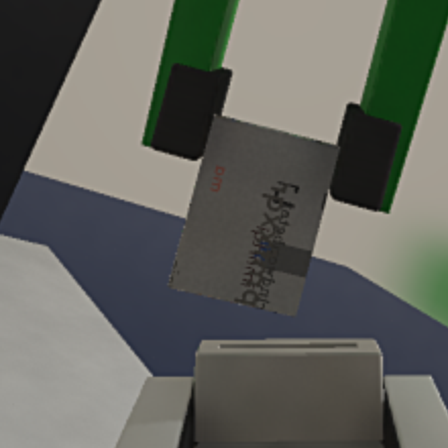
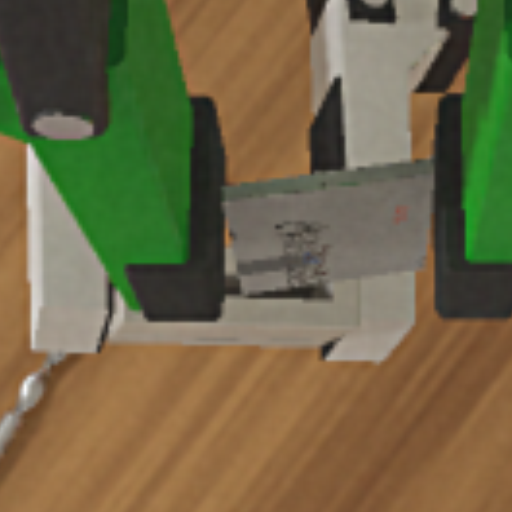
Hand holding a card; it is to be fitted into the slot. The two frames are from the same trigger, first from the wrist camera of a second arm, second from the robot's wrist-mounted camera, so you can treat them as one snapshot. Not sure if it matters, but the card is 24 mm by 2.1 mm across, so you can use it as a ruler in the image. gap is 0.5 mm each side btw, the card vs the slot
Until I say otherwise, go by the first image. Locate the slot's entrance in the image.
(288, 345)
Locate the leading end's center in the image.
(231, 300)
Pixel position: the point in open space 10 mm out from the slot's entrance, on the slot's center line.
(288, 287)
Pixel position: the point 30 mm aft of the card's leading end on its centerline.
(274, 140)
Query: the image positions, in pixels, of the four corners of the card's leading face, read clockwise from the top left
(168, 283), (294, 312), (295, 317), (167, 287)
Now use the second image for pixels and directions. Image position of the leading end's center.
(332, 274)
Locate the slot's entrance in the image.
(243, 285)
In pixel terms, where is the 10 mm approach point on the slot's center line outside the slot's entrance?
(259, 274)
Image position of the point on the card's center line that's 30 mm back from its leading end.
(328, 186)
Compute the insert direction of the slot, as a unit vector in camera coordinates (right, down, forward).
[-0.28, 0.16, 0.95]
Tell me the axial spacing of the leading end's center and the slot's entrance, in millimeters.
7.9 mm
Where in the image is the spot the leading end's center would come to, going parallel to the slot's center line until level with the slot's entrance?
(318, 284)
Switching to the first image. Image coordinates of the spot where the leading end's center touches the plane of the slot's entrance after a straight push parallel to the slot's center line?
(231, 347)
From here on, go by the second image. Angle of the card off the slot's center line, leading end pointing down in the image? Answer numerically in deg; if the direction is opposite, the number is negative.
10
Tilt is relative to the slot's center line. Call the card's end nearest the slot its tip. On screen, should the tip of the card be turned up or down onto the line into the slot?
up
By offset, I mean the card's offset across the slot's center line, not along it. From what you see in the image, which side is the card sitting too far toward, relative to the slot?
The right
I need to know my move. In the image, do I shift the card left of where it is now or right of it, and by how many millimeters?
Left of it, 10.3 mm
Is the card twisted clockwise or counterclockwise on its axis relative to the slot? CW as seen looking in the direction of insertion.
counterclockwise
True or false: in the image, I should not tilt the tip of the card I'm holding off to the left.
False
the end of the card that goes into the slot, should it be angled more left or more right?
left
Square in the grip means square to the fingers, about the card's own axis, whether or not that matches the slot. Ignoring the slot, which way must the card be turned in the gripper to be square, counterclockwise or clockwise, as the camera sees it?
It must be turned clockwise in the gripper.
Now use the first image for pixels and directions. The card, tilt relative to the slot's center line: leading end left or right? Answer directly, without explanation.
left
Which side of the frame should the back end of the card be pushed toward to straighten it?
Left
